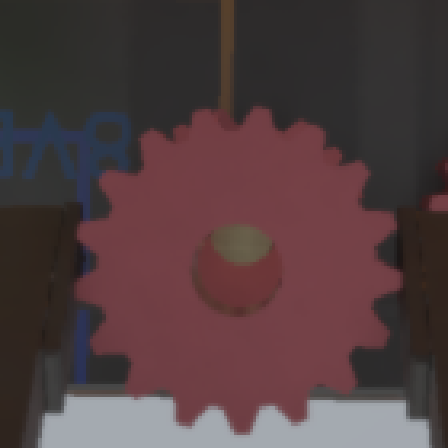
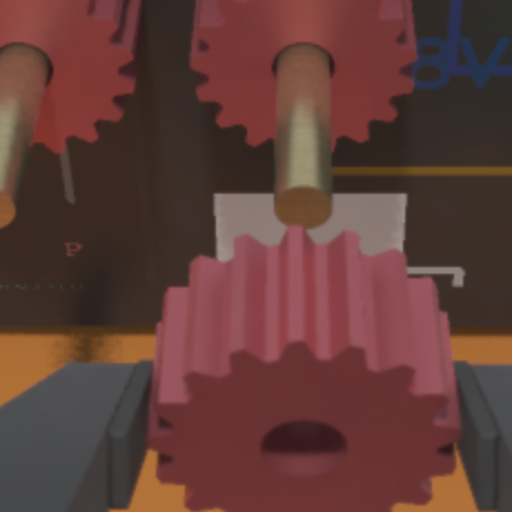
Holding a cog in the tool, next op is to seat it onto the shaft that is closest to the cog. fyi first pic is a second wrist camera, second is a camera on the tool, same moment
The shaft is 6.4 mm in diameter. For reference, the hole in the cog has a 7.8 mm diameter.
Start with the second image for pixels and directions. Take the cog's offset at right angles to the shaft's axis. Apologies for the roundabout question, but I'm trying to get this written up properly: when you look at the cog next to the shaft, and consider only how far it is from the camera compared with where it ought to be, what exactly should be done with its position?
Move it farther from the camera
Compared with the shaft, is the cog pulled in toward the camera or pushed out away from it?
Pulled in
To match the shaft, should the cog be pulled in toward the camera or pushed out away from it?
Pushed out
